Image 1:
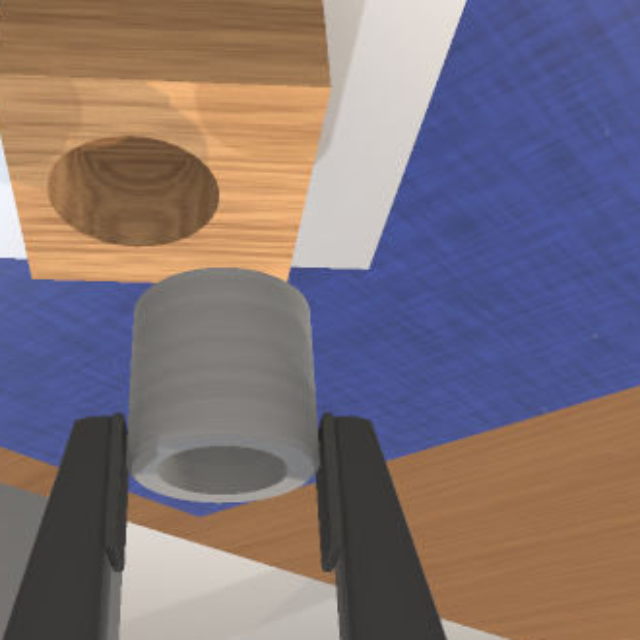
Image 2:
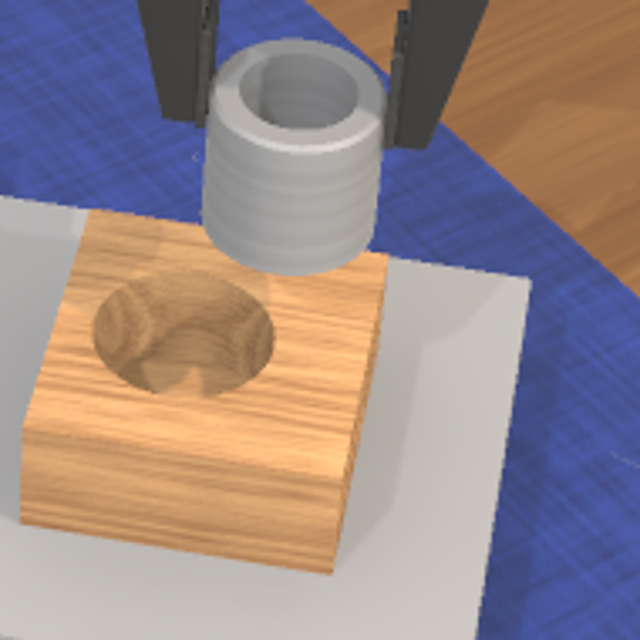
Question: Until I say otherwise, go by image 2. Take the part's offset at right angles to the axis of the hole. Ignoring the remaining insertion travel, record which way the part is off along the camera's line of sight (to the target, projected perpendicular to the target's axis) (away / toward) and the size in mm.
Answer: Away, 0.9 mm
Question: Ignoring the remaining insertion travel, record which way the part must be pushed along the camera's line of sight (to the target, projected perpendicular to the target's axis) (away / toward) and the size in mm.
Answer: Toward, 0.9 mm
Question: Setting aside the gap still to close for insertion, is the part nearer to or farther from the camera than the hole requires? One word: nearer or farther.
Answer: farther
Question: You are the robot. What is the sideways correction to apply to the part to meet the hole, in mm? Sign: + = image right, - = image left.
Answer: -14.9 mm
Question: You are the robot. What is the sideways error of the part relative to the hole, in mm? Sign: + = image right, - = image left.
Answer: +14.9 mm
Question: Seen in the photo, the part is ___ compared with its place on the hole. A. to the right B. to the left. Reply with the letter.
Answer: A
